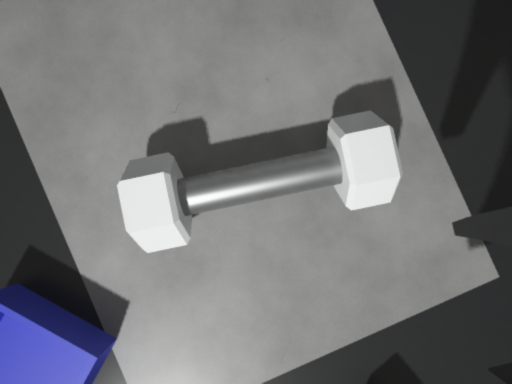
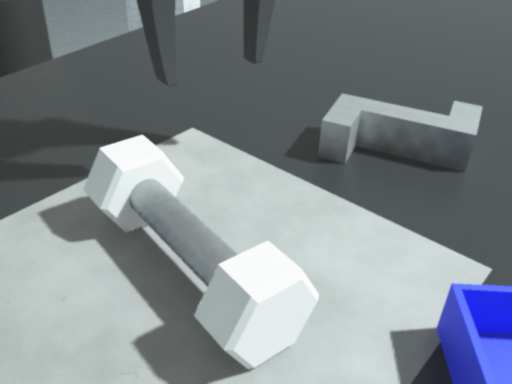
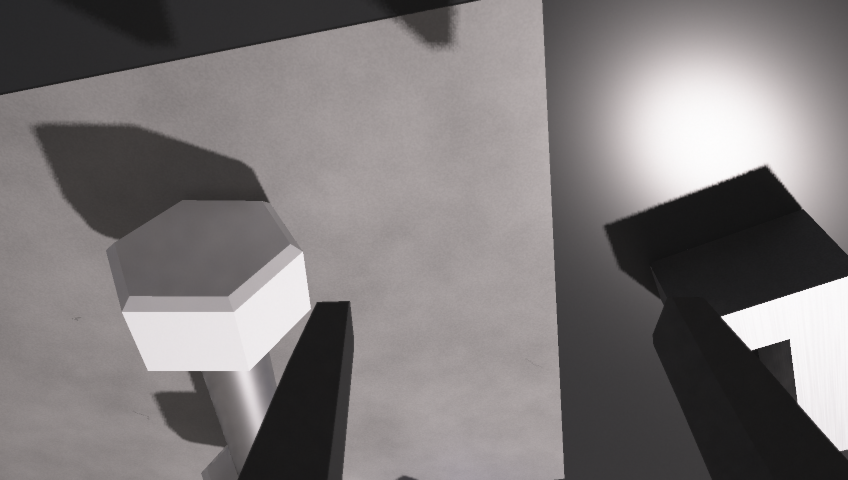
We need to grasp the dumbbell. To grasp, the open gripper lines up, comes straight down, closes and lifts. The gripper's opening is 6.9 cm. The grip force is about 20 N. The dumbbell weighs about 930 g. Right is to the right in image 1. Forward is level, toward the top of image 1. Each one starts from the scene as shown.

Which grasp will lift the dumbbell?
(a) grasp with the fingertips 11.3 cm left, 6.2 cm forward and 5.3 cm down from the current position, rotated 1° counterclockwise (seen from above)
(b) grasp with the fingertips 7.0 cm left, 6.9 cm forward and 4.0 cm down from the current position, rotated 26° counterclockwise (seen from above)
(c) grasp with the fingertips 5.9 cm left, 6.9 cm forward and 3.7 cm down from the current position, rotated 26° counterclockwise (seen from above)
(a)

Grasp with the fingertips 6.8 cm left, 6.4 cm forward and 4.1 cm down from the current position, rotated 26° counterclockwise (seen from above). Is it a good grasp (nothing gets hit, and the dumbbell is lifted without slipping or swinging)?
No

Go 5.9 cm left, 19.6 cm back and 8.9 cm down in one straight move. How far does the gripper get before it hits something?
About 10.0 cm

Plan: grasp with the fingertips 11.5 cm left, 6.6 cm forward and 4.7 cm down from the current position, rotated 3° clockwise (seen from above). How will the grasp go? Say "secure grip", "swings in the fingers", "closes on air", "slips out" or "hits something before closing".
secure grip

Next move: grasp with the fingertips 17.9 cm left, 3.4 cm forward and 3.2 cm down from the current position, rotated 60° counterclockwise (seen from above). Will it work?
No.

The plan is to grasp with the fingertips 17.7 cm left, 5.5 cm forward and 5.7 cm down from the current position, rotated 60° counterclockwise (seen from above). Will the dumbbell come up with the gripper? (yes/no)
no

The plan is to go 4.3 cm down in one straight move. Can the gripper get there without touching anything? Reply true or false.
true

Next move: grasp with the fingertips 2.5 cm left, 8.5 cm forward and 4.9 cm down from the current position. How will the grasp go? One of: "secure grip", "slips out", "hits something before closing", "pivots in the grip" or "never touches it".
never touches it

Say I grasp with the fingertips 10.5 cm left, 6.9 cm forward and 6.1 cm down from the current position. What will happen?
It's held firmly, and lifts cleanly.

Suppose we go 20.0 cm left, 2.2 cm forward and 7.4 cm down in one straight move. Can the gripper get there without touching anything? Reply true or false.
false

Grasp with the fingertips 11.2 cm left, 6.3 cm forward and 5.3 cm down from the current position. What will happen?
It's held firmly, and lifts cleanly.

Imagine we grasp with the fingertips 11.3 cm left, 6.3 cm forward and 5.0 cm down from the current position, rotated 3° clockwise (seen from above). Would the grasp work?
Yes
